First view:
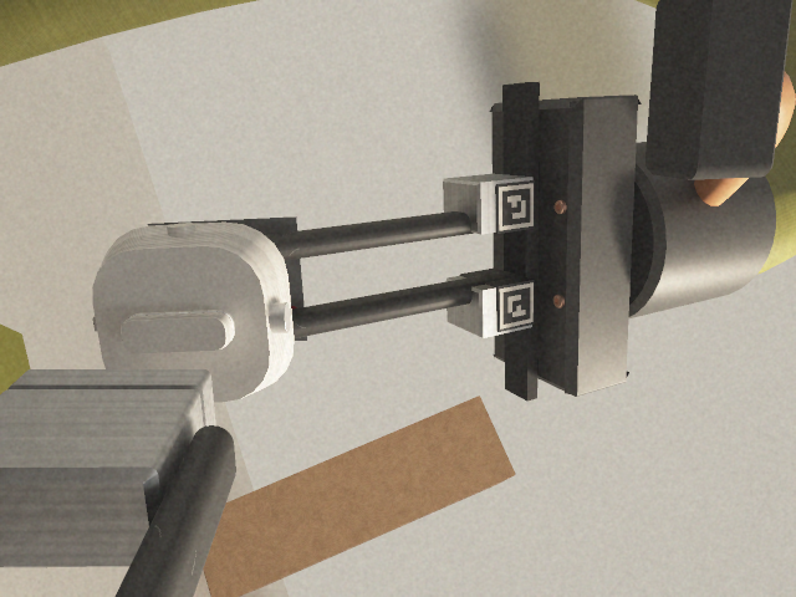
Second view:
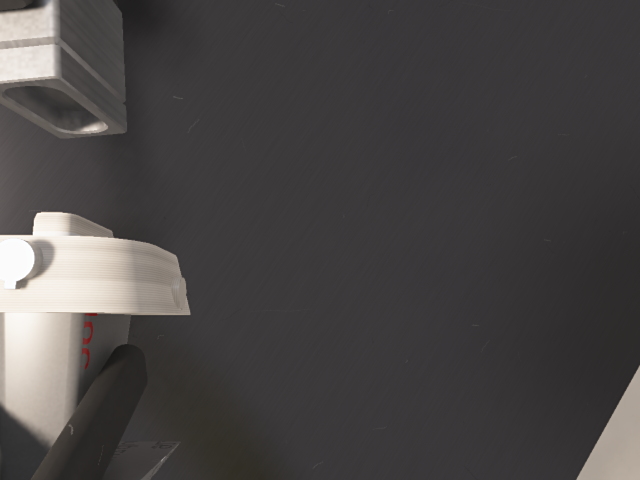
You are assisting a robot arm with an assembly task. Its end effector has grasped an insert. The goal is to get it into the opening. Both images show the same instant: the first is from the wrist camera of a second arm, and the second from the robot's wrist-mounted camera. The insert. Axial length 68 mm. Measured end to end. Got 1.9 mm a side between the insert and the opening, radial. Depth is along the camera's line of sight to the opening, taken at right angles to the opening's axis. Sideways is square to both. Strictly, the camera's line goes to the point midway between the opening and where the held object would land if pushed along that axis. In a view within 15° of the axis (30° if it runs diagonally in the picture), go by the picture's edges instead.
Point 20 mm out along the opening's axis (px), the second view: x=62, y=191
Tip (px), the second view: x=77, y=223

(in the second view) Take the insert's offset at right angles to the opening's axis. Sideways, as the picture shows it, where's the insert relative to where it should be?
Too far right

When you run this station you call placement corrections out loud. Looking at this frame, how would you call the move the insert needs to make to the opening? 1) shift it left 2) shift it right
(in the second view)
1

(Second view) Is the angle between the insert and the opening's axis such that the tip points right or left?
Right
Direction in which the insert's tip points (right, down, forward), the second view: [0.00, -0.99, 0.15]
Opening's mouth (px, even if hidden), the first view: x=124, y=410
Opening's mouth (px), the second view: x=59, y=112
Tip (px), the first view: x=173, y=335
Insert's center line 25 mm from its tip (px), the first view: x=202, y=308

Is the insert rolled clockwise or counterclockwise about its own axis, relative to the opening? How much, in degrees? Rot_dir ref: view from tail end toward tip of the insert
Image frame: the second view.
Clockwise, 3°

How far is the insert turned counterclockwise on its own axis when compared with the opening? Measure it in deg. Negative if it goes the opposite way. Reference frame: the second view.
-3
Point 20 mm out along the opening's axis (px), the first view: x=154, y=368
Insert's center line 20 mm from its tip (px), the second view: x=71, y=308
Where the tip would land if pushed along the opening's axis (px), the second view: x=74, y=107

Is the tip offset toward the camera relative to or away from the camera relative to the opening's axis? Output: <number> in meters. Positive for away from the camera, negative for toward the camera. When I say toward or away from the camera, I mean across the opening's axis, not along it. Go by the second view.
-0.0044

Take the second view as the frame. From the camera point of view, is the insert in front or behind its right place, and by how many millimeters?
In front, 4.4 mm
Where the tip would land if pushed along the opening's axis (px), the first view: x=133, y=389

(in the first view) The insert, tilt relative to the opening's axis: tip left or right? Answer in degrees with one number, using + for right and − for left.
-5
